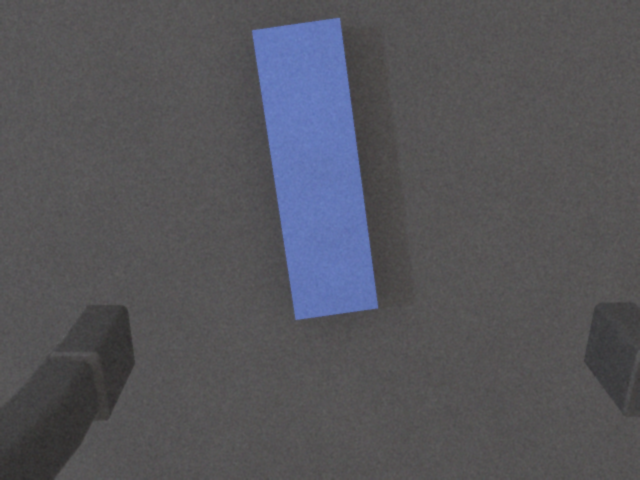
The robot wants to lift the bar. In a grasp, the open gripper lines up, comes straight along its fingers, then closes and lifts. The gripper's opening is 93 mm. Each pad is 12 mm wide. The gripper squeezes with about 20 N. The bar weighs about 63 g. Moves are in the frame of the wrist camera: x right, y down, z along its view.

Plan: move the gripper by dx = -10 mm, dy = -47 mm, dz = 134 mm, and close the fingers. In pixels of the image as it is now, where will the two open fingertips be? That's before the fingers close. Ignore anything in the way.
(207, 174) and (424, 174)

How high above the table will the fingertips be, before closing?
12 mm

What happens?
It's held firmly, and lifts cleanly.

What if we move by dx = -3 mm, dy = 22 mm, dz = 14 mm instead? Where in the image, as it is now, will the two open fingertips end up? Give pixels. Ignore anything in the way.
(136, 423) and (546, 420)

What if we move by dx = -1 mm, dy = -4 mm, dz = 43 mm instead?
(177, 295) and (515, 293)

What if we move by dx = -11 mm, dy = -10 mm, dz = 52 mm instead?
(151, 271) and (471, 270)
